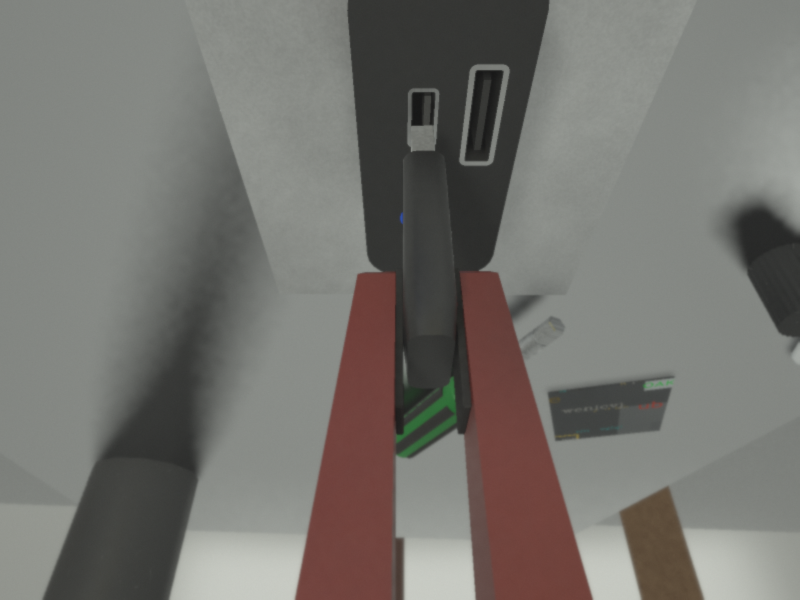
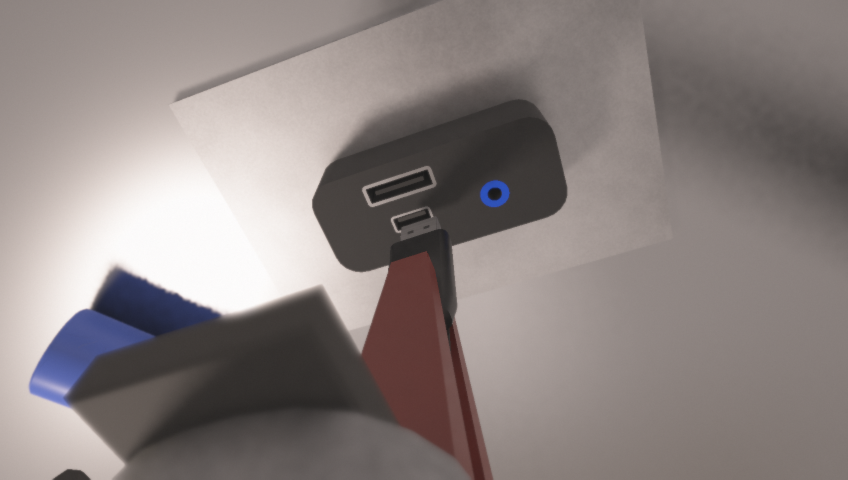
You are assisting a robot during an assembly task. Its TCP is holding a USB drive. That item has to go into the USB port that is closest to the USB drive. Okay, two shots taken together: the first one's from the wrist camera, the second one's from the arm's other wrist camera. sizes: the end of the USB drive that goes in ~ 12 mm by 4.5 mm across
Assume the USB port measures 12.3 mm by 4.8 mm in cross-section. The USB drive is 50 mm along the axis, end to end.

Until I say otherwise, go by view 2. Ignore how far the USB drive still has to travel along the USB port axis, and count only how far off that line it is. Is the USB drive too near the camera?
Yes
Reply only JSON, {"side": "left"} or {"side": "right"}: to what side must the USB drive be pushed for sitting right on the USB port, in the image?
{"side": "left"}
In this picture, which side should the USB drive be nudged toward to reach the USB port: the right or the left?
It should be nudged toward the left.
